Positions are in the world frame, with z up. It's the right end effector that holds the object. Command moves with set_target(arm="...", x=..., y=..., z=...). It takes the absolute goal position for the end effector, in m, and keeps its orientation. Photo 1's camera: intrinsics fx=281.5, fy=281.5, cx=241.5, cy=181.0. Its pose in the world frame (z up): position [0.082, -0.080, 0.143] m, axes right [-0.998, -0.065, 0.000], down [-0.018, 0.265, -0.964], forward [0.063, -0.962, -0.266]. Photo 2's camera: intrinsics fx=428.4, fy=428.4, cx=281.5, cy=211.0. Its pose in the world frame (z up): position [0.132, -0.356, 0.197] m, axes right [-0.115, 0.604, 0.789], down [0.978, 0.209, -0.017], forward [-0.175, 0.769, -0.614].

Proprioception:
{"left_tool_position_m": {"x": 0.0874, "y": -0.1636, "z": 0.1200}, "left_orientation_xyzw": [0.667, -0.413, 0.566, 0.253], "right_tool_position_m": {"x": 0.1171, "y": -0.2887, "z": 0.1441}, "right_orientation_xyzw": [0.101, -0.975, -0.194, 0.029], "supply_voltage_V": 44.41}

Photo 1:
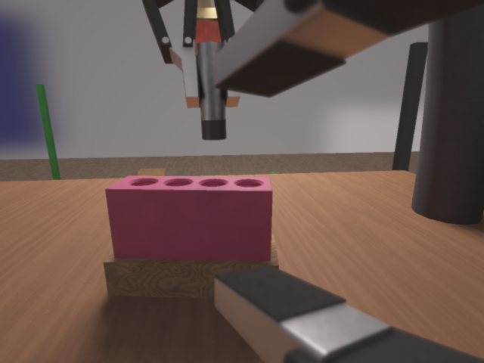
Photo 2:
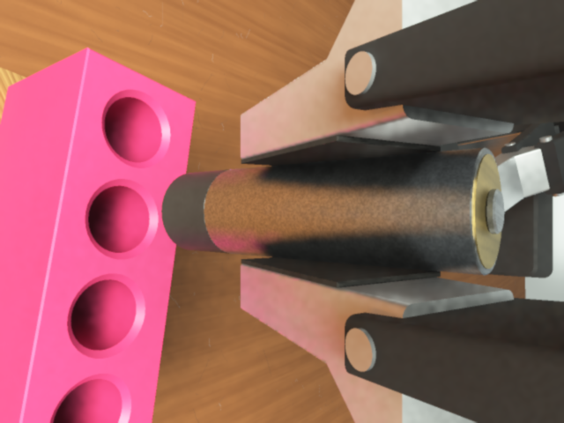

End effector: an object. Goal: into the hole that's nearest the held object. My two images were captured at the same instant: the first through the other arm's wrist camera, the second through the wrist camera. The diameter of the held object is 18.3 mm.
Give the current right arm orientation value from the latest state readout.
[0.101, -0.975, -0.194, 0.029]
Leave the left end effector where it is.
set_target(arm="left", x=0.0874, y=-0.1636, z=0.1200)
